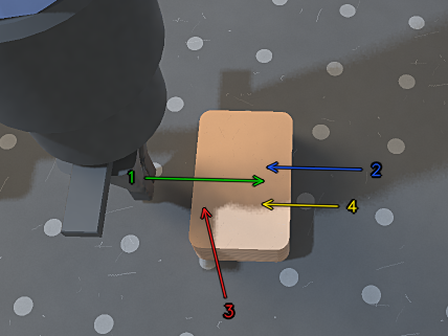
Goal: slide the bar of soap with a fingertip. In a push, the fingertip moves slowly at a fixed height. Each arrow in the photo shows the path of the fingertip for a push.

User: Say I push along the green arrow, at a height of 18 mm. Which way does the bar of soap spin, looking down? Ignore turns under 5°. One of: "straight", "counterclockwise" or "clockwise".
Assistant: straight
